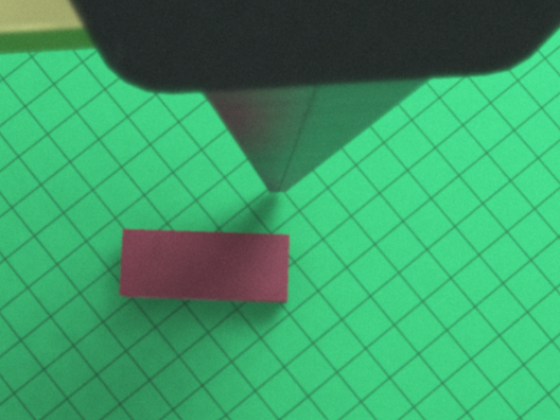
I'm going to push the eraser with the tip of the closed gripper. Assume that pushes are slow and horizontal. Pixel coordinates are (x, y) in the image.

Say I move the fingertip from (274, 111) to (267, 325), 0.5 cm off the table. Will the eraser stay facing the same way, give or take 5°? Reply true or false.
false
